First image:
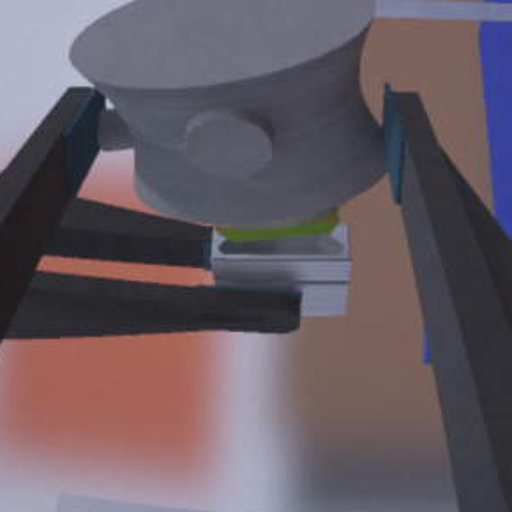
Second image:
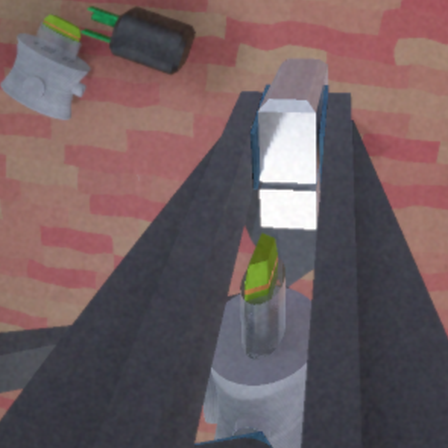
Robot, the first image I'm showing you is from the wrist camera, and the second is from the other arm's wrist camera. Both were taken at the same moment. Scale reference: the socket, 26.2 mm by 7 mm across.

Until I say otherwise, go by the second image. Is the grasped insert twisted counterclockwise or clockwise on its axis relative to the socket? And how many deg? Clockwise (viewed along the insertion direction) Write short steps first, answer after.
Across its leading end, its midline runs from (255, 248) to (271, 248)
Matched to the socket, that would run from (255, 247) to (271, 248)
So it's rolled about 1° clockwise
Answer: Clockwise, 1°
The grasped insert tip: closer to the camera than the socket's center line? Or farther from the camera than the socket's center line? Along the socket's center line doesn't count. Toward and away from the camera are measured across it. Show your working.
The second image: leading end at (263, 248), socket at (297, 193)
The first image: leading end at (281, 230), socket at (281, 241)
Let g be the gap along the axis, d the offset away from the second image's camera, and s the offset to the right in the second image
s ≈ -7.3 mm
In the second image it looks 11.5 mm out along the axis: 0.89 g - 0.45 d - 0.01 s = 11.5
In the first image it looks 0.1 mm across the axis (right is positive): 0.99 d + 0.16 s = 0.1
Solving: g = 13.5 mm, d = 1.3 mm
Answer: Farther
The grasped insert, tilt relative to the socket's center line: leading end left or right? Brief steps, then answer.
Leading end at (263, 248)
30 mm back along its center line: (265, 371)
If it were straight, that would be at (269, 357)
The difference has a component of 4.0 px left
At about 4.39 px/mm, that's 4.0 / 4.39 = 0.9 mm
Its rear end leans asin(0.9 / 30) = 2° that way, so its leading end points right
Answer: Right
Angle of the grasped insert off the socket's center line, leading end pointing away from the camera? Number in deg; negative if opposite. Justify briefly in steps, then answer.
Leading end at (263, 248)
30 mm back along its center line: (265, 371)
If it were straight, that would be at (269, 357)
The difference has a component of 15.8 px closer to the camera
At about 2.84 px/mm, that's 15.8 / 2.84 = 5.6 mm
Its rear end leans asin(5.6 / 30) = 11° that way, so its leading end points farther from the camera
Answer: 11
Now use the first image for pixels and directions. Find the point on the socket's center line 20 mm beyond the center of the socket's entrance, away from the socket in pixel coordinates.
(280, 179)
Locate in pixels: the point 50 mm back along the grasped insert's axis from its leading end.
(216, 26)
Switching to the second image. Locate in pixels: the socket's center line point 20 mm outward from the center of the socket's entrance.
(298, 276)
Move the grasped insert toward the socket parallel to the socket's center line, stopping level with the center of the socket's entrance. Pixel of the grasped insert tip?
(260, 190)
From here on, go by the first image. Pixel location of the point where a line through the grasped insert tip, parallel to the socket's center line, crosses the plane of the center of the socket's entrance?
(282, 270)
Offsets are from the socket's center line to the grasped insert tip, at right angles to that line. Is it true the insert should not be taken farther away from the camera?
No
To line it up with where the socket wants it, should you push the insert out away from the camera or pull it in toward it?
Push out
